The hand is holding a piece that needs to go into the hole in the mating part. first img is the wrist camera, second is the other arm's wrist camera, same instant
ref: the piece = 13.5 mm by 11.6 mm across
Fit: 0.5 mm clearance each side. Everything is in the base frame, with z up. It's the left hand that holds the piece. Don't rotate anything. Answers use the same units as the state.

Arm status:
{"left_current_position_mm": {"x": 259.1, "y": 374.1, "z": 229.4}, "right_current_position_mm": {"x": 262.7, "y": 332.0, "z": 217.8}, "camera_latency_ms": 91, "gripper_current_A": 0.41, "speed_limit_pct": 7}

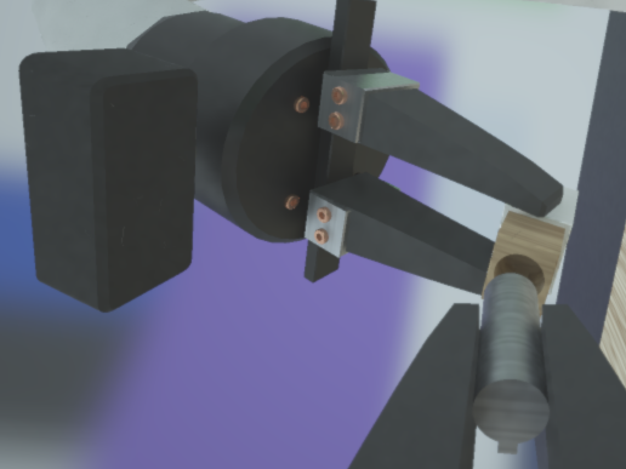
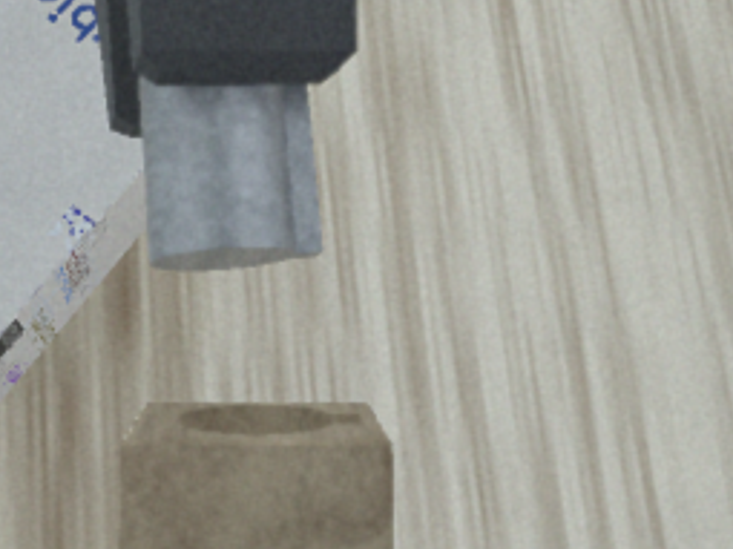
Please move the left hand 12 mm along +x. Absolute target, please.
{"x": 271.1, "y": 374.1, "z": 229.4}
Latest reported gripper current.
0.41 A
